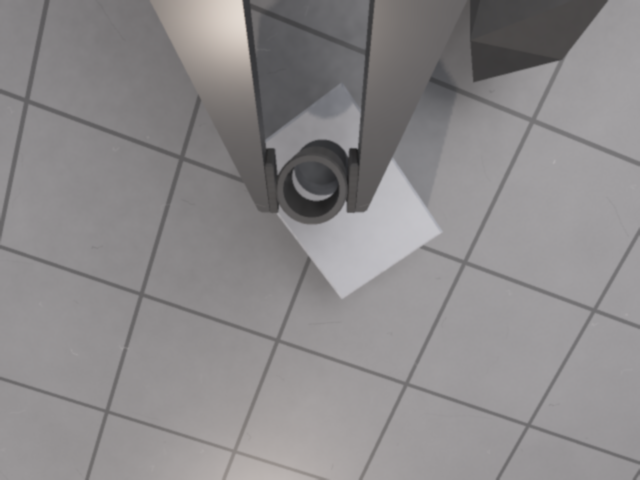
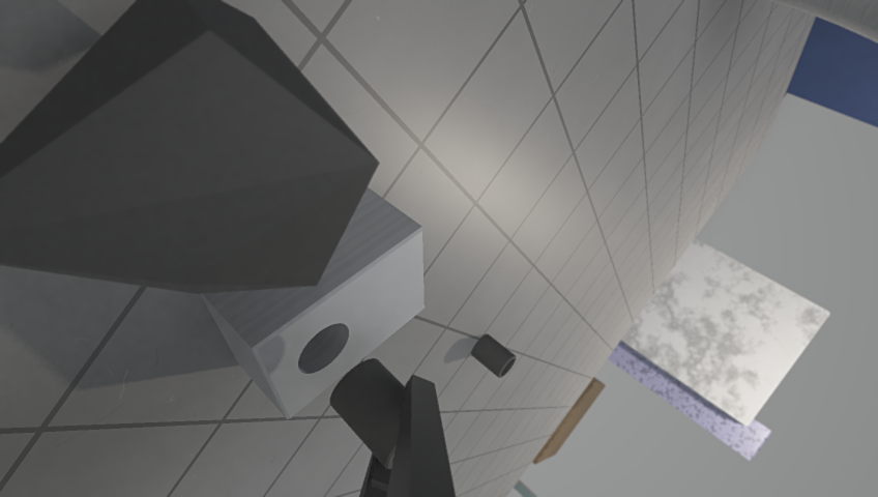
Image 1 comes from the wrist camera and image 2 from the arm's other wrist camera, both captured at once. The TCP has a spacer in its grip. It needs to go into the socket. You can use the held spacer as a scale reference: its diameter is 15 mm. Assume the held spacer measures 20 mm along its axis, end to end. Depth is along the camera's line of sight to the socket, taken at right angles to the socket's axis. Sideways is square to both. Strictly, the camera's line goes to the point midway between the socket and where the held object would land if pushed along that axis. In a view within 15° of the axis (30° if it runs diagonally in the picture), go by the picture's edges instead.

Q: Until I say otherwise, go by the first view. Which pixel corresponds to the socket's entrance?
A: (322, 167)
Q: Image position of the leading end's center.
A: (316, 177)
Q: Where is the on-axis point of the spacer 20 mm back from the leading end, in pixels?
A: (311, 189)
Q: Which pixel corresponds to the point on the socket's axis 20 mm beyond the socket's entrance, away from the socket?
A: (322, 177)
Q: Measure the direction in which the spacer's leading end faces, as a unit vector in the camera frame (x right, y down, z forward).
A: [0.04, -0.26, 0.96]
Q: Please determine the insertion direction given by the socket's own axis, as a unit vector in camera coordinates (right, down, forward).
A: [0.00, -0.26, 0.96]
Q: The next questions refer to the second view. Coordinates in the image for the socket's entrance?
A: (324, 348)
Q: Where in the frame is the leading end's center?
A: (355, 383)
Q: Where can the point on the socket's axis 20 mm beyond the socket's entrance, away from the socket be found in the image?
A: (378, 402)
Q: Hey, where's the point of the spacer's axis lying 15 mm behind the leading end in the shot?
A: (397, 427)
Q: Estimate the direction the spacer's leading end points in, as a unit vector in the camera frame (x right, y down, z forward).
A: [-0.70, -0.56, 0.44]
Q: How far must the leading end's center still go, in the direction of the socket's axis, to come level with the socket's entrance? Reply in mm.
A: 11.7 mm
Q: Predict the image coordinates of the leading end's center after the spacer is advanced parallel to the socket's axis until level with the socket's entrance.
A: (325, 352)
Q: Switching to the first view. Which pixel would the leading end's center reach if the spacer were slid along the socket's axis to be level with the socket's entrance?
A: (316, 171)
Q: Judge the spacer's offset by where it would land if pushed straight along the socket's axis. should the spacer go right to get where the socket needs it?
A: yes
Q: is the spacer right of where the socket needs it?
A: no
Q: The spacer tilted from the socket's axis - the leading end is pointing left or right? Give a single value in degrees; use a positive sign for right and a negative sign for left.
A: 2
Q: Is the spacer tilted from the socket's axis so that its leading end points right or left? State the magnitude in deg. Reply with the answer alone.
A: right, 2°
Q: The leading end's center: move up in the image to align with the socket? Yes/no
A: yes
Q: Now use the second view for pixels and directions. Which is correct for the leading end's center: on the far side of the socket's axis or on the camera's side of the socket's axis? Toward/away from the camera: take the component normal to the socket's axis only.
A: far side
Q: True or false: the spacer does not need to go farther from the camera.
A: True
